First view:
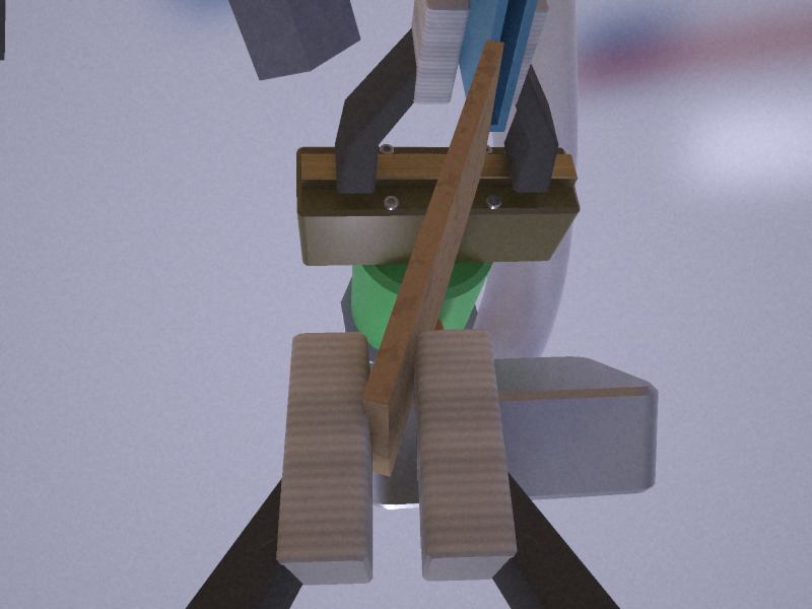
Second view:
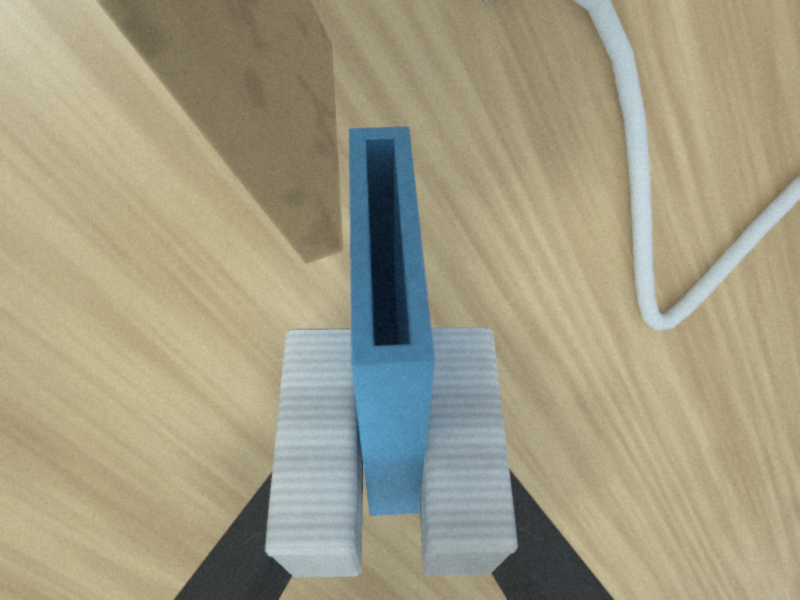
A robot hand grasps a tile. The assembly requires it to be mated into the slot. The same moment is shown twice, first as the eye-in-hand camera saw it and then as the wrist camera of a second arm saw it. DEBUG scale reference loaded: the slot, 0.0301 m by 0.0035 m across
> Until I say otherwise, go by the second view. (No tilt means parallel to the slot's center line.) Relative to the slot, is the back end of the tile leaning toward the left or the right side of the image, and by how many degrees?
Toward the left side, 21 degrees

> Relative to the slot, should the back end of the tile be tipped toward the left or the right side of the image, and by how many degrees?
Toward the right side, 21 degrees

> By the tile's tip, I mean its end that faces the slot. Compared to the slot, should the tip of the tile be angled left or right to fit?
Left.

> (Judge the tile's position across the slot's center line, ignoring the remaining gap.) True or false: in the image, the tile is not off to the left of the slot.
False

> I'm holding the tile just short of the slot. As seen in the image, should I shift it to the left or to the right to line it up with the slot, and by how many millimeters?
To the right, 5.5 mm

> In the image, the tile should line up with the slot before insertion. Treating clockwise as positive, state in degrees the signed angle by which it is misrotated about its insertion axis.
-2°

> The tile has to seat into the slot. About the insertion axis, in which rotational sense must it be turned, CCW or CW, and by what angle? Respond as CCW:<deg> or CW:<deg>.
CW:2

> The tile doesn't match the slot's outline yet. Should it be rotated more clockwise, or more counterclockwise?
It should be rotated more clockwise.
